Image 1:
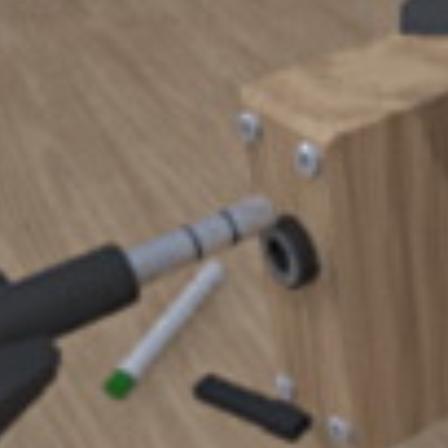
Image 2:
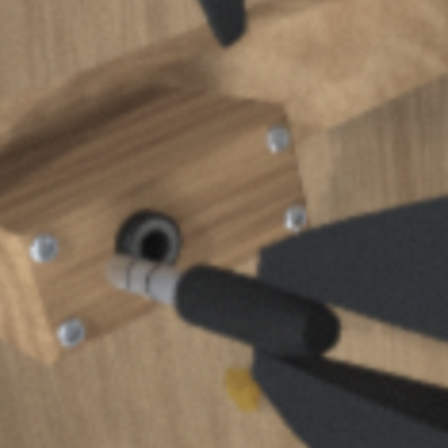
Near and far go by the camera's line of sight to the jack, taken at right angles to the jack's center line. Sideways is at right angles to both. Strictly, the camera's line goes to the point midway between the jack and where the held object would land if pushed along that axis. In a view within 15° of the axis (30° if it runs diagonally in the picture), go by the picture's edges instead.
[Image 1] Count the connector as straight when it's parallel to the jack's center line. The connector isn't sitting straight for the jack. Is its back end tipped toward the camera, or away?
Toward
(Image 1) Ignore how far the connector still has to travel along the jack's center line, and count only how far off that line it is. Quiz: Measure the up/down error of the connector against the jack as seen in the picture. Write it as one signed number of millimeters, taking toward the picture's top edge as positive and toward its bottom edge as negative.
+7.9 mm
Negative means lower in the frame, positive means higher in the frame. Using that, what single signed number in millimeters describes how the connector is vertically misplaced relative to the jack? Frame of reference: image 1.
+7.9 mm
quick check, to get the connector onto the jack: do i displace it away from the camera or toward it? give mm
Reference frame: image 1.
away from the camera, 4.4 mm
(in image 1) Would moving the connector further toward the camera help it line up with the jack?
No
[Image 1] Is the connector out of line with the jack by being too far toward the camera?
Yes
